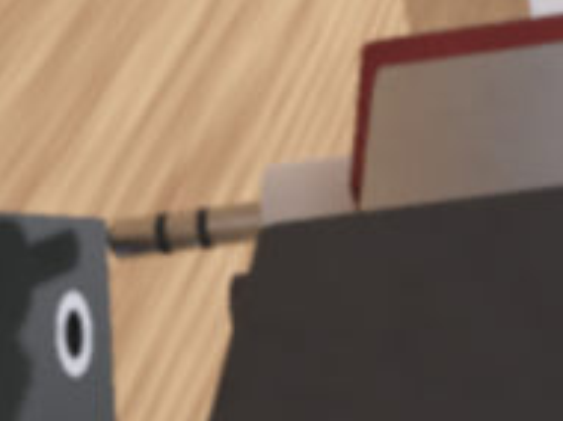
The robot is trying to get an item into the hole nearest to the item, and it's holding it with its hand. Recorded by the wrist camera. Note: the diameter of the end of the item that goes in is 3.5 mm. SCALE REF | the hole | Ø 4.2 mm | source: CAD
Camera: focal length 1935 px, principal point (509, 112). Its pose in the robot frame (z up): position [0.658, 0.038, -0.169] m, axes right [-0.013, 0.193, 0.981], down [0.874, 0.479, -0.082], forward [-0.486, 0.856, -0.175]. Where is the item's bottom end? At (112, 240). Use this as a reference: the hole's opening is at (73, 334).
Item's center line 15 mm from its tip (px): (287, 217)
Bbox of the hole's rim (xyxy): [63, 308, 84, 360]
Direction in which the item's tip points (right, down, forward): [-0.98, 0.13, 0.12]
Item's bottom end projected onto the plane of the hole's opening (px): (84, 242)
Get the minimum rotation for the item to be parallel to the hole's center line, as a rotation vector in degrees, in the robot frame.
[1, 4, 0]
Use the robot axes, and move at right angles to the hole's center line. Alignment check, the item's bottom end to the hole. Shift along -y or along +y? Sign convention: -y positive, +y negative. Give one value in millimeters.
-0.3
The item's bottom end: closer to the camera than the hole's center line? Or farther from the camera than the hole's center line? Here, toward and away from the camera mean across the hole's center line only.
Farther
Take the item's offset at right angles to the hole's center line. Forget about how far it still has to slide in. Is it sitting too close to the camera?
No
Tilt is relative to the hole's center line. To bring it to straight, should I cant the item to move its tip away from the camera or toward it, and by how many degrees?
Tip away from the camera, 3°
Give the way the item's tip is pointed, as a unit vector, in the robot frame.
[0.07, -0.02, -1.00]
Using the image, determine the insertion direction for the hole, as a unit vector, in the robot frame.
[0.00, 0.00, -1.00]
